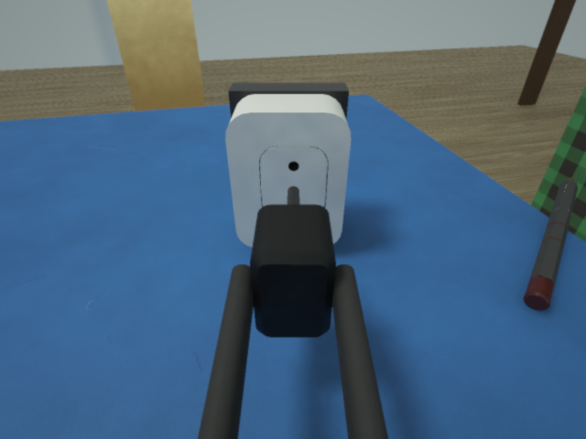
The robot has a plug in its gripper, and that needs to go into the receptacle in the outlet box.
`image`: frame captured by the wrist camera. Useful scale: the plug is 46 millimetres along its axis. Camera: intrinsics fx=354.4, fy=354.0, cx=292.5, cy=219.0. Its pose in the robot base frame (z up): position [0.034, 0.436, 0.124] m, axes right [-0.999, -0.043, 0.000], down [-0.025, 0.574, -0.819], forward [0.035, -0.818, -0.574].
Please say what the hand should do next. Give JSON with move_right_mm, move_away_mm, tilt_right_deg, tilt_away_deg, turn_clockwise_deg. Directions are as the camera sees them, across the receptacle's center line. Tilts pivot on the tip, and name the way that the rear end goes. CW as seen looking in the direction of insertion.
{"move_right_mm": 0.1, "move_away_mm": 4.3, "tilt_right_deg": 0, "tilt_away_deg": 0, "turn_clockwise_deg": 0}

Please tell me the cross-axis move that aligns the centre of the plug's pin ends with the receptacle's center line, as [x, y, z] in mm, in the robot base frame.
[-0.1, 0.0, -4.3]

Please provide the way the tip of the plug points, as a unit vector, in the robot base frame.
[0.04, -1.00, 0.00]

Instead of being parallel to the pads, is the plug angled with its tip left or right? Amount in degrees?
0°

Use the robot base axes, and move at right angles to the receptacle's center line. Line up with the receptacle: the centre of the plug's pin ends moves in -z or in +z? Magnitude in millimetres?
-z, 4.3 mm

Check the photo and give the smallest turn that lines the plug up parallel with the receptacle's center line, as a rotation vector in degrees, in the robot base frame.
[0, 0, 0]
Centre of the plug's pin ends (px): (293, 212)
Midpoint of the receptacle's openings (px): (293, 185)

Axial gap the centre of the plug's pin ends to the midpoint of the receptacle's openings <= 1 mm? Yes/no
No
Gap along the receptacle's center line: 28.3 mm
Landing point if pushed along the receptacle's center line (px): (293, 176)
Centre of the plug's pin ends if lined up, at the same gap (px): (293, 221)
